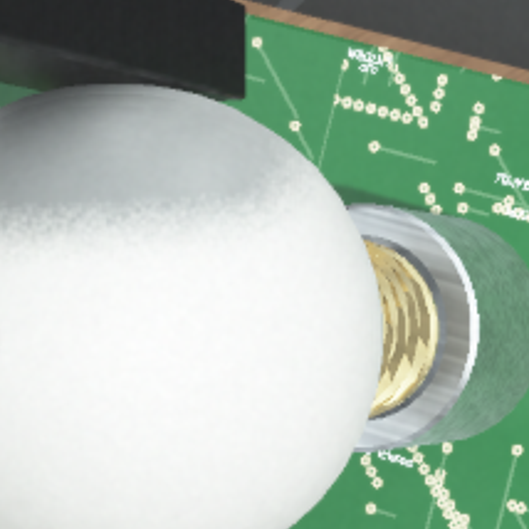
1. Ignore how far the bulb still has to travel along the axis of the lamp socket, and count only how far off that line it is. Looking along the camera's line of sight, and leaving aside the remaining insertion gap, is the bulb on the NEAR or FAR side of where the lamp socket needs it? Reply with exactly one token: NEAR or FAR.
NEAR
